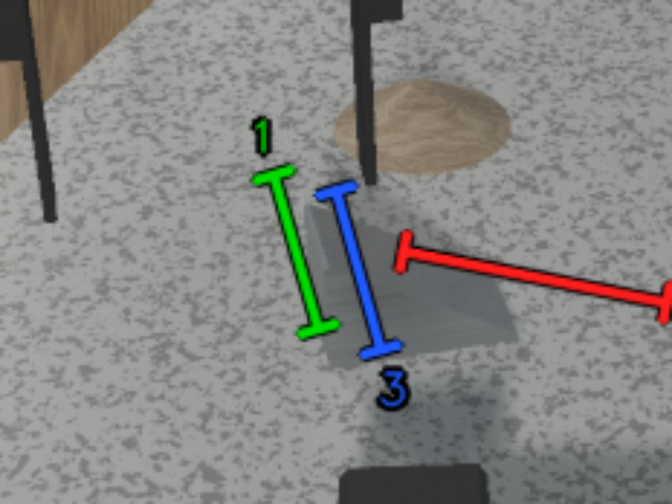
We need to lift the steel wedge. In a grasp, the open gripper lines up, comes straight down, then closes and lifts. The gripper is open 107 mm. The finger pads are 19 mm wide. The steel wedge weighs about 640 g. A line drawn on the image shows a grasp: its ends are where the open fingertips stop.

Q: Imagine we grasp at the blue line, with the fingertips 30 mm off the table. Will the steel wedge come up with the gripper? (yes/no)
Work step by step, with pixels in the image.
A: Open fingertips: (336, 190) and (380, 349)
Way in: clear.
The fingers overlap it by 14 mm from their tips.
Width at the pads: 44 mm
Once gripped, the pads press on it head-on.
Weight: about 640 g
Center of mass: (384, 291), 10 mm horizontally from the middle of where it's gripped
The pads can hold that.
Answer: yes
